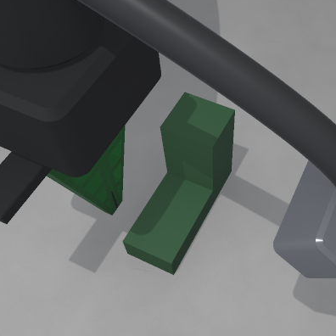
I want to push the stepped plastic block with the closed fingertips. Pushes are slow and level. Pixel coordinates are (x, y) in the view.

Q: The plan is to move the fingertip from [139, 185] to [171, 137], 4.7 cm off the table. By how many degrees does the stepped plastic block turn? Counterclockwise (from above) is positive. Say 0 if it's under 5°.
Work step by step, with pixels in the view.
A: In the view, it goes mostly up.
The center of mass is at [189, 175]. Projected to the push's height, it's at [187, 152].
The push's line passes left of the center of mass.
Pushing up, left of the center of mass, turns it clockwise.
Answer: -16
